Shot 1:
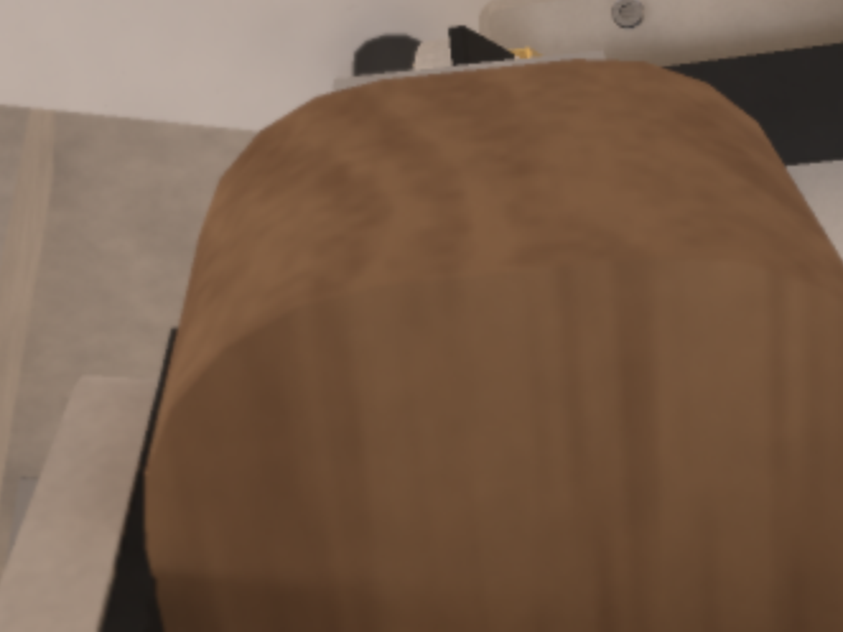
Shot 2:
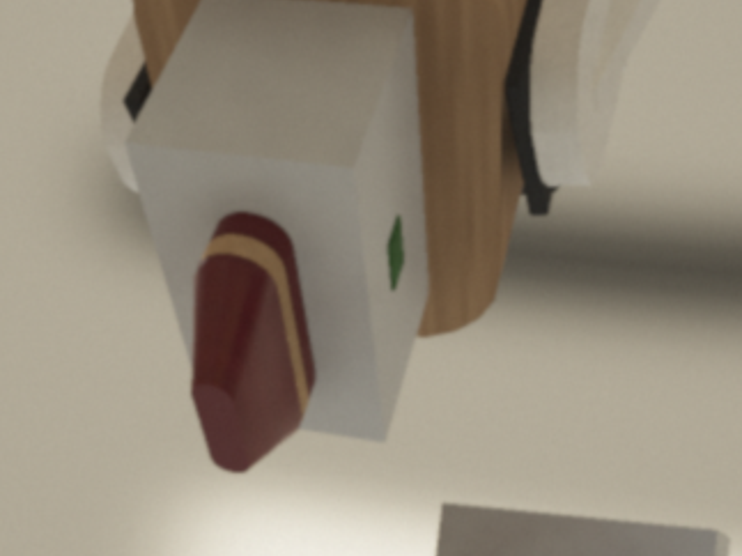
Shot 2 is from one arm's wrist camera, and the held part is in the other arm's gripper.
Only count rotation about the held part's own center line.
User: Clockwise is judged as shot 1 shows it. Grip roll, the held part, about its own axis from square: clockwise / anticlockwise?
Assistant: anticlockwise
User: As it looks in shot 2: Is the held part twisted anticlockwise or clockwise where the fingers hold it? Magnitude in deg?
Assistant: 10 degrees clockwise
